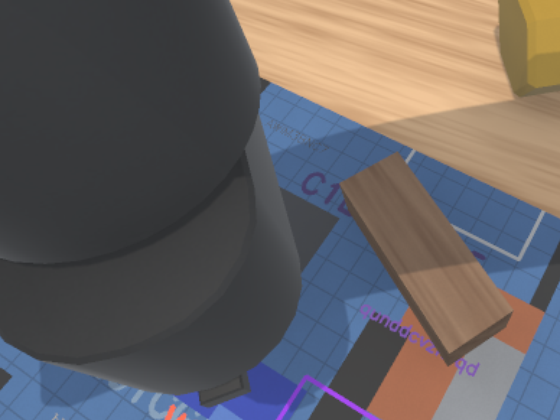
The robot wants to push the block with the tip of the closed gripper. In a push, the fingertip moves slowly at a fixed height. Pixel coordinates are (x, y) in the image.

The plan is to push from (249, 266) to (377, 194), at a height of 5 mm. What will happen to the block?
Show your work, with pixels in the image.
In the image, it goes mostly right.
The center of mass is at (421, 254). Projected to the push's height, it's at (422, 261).
The push's line passes above the center of mass.
Pushing right, above the center of mass, turns it clockwise.
Answer: It slides, and turns clockwise by about 25° (seen from above).
